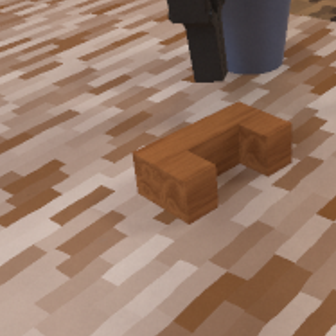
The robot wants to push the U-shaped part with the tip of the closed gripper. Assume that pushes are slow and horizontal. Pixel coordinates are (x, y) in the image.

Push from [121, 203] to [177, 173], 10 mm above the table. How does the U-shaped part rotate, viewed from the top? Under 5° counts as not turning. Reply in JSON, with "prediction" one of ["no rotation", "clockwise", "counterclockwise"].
{"prediction": "no rotation"}

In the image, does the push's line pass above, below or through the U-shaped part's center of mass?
Through it

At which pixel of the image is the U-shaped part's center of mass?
[211, 155]

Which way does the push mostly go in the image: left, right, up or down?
right
